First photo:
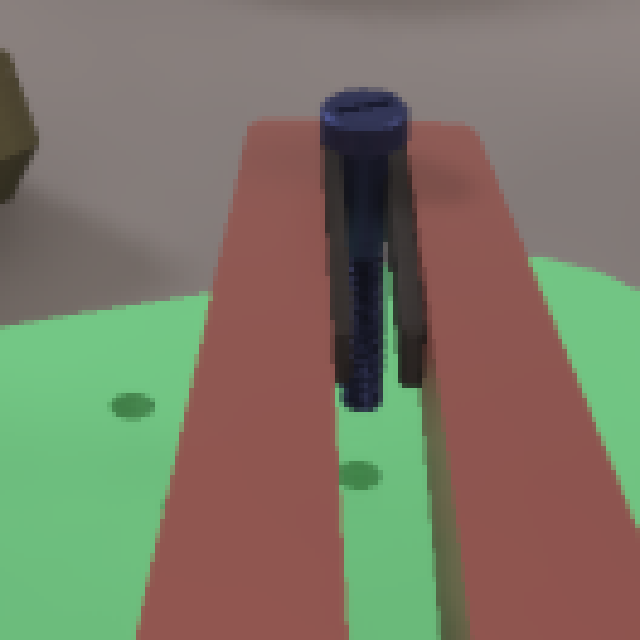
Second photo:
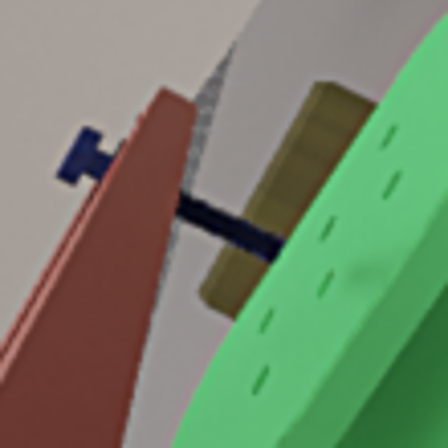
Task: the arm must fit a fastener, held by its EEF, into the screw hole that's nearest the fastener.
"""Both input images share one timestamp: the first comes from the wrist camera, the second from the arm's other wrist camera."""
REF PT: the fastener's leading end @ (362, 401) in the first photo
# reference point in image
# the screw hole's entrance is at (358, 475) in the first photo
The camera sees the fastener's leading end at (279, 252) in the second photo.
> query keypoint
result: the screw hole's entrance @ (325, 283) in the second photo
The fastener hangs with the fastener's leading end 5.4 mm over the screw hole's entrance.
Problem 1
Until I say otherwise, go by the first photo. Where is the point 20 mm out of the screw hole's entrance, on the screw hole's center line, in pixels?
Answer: (371, 221)
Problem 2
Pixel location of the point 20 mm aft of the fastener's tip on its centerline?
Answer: (364, 138)
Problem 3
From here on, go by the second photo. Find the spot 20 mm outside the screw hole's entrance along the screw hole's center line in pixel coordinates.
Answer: (142, 191)
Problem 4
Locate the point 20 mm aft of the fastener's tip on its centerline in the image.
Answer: (91, 161)
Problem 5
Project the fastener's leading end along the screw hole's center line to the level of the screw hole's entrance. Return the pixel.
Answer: (327, 277)
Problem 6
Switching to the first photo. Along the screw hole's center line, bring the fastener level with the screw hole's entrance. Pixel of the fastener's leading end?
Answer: (358, 467)
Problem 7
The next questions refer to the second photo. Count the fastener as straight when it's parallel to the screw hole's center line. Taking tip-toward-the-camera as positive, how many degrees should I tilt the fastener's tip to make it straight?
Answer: -2 degrees
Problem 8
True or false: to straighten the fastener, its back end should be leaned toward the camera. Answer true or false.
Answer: true
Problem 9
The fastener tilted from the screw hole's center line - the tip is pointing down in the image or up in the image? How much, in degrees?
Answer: up, 1 degree
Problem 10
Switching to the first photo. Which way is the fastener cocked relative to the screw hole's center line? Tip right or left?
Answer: right
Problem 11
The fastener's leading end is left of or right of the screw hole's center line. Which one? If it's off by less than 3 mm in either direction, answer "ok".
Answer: ok
